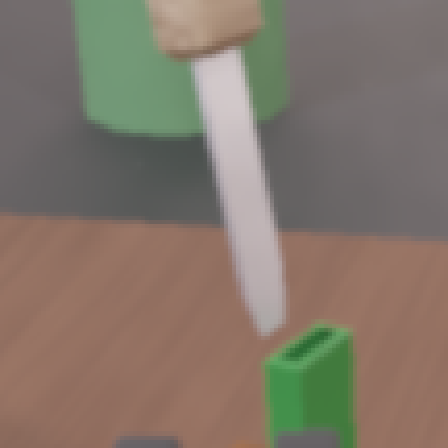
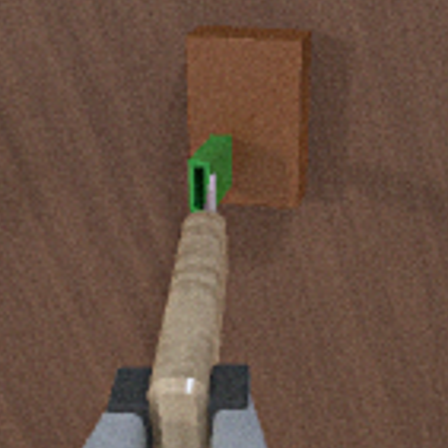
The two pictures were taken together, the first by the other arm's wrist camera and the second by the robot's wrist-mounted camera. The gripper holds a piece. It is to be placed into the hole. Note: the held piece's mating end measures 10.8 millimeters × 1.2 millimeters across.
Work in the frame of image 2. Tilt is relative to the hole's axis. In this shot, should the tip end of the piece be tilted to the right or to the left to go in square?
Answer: It should be tilted to the right.

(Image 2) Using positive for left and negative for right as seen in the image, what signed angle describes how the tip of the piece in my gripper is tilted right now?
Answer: 11°

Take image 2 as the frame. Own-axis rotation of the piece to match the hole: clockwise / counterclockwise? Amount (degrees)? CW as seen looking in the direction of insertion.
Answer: Clockwise, 3°

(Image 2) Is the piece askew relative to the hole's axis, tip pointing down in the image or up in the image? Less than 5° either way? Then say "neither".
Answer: neither

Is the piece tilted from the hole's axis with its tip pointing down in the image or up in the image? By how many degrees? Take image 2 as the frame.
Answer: Up, 1°

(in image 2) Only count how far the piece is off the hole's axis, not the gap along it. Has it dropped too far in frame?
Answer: No

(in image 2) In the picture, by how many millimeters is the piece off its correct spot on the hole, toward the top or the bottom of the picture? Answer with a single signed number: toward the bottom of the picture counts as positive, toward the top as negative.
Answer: -2.1 mm

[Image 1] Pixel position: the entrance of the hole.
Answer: x=309, y=344

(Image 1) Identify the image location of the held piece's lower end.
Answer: x=272, y=329

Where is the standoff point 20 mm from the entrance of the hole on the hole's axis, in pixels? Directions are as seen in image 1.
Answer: x=303, y=225

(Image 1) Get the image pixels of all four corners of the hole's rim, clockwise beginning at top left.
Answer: x=277, y=358, x=320, y=326, x=339, y=331, x=296, y=362

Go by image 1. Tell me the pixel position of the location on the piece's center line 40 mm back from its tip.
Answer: x=219, y=77

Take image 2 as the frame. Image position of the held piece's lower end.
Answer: x=214, y=184

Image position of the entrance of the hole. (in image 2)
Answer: x=199, y=188

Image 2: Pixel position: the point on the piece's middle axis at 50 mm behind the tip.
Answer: x=205, y=250

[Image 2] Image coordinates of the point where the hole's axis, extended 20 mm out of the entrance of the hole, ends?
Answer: x=182, y=209

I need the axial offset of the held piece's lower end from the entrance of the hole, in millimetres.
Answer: 2.3 mm

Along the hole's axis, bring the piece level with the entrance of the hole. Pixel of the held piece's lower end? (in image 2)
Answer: x=216, y=182

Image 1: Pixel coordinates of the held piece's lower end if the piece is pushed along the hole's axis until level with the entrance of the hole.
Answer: x=273, y=342

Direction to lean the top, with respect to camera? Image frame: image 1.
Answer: Toward the camera.

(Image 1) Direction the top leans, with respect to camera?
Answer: Away from the camera.
